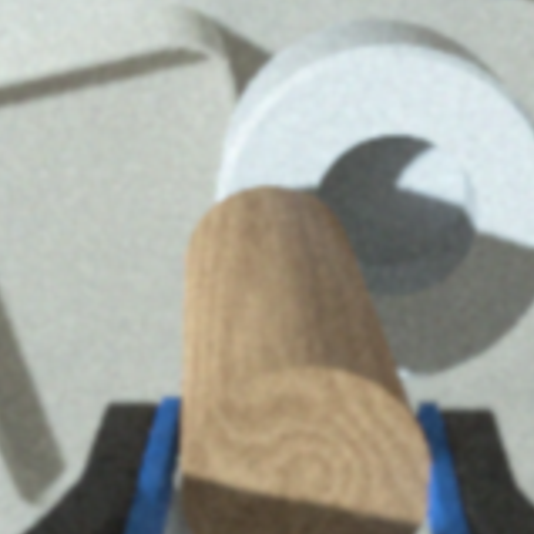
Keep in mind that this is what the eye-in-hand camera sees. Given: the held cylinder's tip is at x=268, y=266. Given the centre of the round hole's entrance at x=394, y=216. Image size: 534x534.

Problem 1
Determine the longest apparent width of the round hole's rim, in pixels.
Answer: 168 px
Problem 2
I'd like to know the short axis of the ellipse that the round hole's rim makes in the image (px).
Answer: 160 px
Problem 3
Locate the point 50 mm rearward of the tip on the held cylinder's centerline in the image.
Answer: x=294, y=417
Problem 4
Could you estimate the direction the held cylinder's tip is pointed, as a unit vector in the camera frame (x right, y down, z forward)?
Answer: [-0.07, -0.26, 0.96]
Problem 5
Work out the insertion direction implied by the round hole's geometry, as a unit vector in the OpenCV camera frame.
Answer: [-0.02, -0.25, 0.97]
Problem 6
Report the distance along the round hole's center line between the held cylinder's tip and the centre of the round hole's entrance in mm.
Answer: Hard to tell from nearly end-on: probably 0 to 14 mm. A side view would help.
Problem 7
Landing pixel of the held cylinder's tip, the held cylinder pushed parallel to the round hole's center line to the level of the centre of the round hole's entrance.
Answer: x=268, y=251
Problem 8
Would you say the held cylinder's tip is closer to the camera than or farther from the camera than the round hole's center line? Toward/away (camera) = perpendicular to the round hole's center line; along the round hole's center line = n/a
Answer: farther
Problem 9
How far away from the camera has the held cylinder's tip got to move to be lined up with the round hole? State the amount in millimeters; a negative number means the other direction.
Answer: -2
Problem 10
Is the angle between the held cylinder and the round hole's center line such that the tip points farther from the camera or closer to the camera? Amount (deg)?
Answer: closer, 0.9°
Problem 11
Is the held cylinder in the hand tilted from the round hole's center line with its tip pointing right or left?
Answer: left
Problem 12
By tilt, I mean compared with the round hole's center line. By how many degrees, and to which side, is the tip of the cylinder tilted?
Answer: 2.9° to the left
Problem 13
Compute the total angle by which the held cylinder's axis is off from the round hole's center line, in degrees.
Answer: 3.1°
